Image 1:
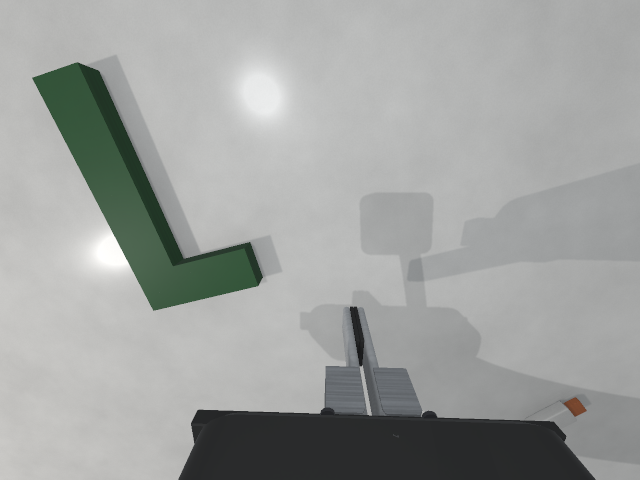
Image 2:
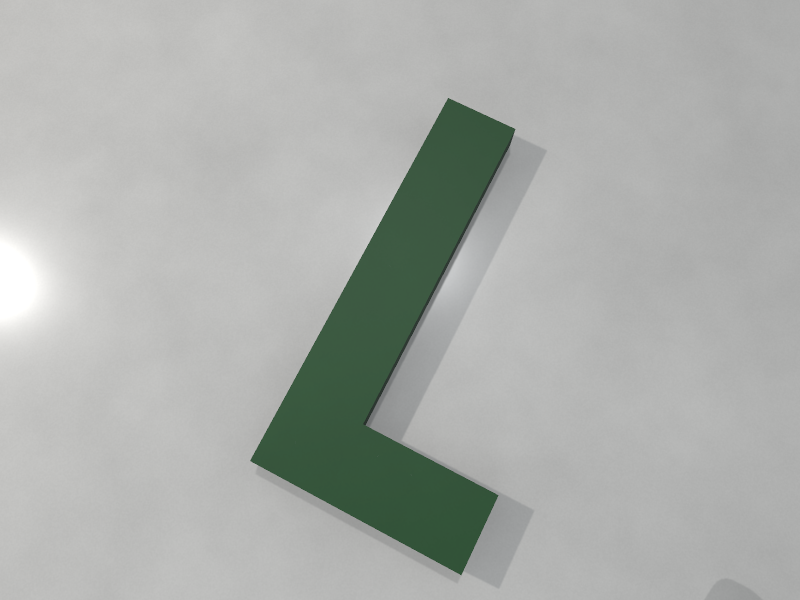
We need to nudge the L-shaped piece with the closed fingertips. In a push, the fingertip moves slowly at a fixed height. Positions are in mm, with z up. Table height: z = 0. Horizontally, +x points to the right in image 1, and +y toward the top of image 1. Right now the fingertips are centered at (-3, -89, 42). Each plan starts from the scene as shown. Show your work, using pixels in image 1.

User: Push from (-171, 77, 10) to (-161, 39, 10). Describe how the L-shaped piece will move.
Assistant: Center of mass: (153, 221)
Path: (61, 29) to (95, 103)
The line of the push goes through the center of mass.
That leaves almost no lever to turn it.
Answer: It slides along with almost no turn.

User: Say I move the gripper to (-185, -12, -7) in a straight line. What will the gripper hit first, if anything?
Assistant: Path of the gripper's tip: (352, 317) to (101, 185)
Height above the table: 42 mm to -7 mm
After 142 mm, a finger hits the L-shaped piece at (156, 233).
Answer: The L-shaped piece

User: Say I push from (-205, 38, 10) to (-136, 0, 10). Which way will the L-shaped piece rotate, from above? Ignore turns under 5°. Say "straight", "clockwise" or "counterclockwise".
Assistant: Center of mass: (153, 221)
Path: (26, 106) to (149, 170)
Looking along the push, its line passes 33 mm left of the center of mass.
Pushing on the left turns it clockwise.
Answer: clockwise

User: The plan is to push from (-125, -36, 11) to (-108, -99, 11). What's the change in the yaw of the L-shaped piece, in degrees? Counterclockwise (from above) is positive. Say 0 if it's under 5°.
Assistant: Center of mass: (153, 221)
Path: (175, 223) to (210, 304)
Looking along the push, its line passes 16 mm left of the center of mass.
Pushing on the left turns it clockwise.
Answer: -10

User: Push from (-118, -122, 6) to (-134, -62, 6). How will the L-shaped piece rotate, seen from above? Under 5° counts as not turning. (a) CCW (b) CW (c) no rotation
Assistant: Center of mass: (153, 221)
Path: (204, 325) to (172, 256)
The line of the push goes through the center of mass.
That leaves almost no lever to turn it.
Answer: c
